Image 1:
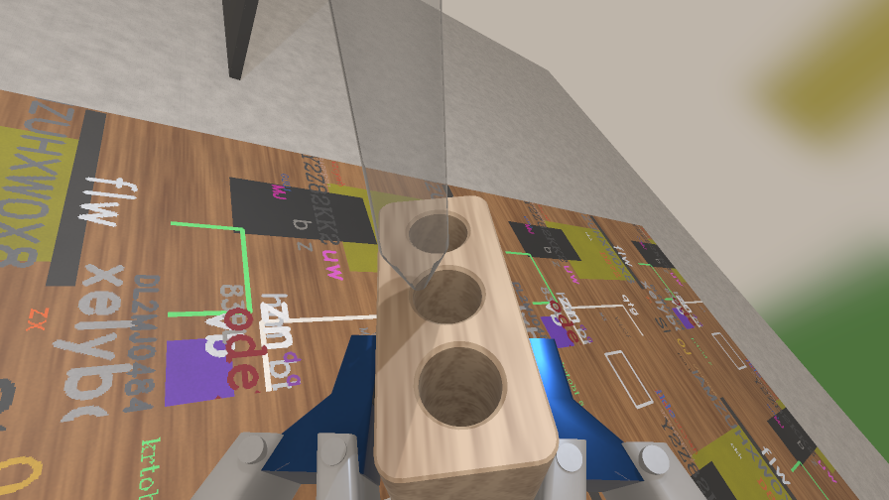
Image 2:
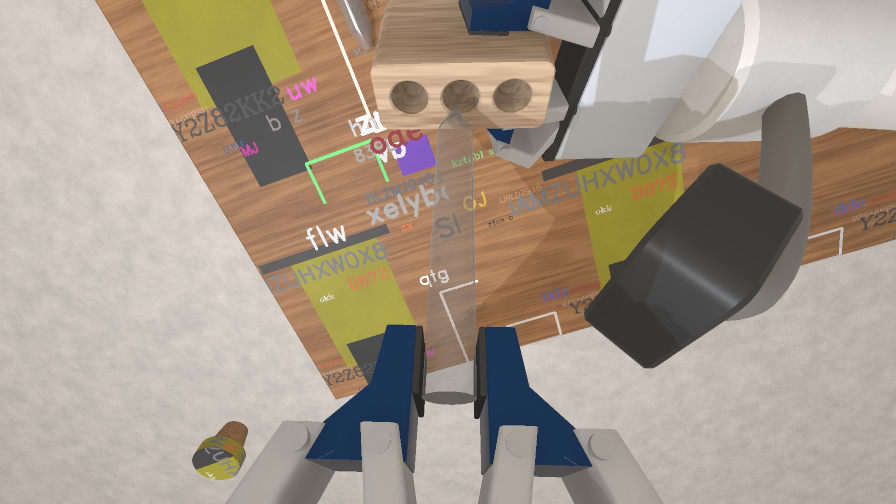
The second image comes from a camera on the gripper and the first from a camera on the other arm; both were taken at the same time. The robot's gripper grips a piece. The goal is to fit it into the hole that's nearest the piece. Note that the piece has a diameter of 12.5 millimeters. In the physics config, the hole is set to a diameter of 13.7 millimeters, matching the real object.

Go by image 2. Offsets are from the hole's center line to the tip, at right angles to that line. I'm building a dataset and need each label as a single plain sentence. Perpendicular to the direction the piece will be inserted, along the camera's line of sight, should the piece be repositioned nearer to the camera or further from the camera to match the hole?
It should be repositioned nearer to the camera.
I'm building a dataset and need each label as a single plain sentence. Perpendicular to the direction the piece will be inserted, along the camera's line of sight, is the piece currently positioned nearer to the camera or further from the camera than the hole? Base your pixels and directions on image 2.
It is positioned further from the camera.
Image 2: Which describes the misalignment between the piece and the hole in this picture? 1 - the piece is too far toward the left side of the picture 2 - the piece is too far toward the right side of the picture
1
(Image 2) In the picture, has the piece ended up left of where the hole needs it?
Yes
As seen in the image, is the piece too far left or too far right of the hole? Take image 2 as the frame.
Too far left
